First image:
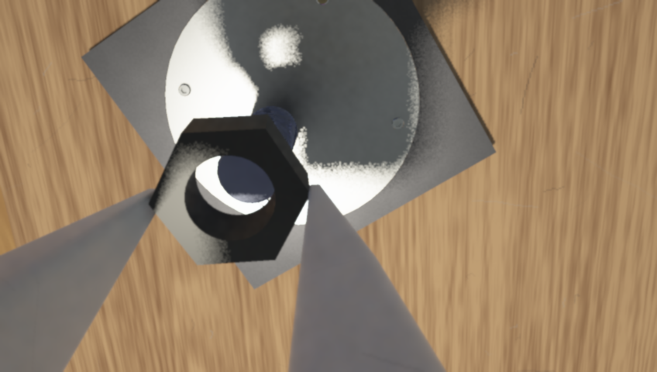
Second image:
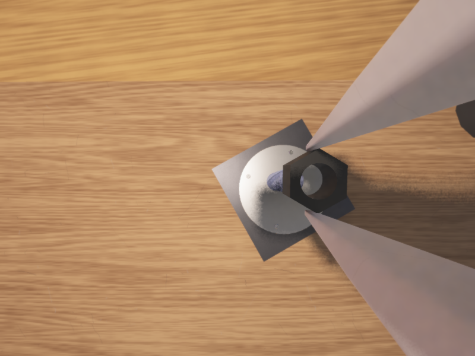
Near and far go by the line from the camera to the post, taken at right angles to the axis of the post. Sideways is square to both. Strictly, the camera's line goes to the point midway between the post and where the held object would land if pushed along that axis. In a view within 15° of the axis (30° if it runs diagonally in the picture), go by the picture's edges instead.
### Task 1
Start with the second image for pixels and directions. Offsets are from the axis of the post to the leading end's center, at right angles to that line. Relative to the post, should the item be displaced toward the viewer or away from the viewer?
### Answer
Toward the viewer
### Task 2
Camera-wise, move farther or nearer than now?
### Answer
Nearer
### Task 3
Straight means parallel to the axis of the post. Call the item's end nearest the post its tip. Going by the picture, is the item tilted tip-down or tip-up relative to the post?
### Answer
tip-up
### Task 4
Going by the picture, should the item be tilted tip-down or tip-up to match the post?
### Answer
tip-down
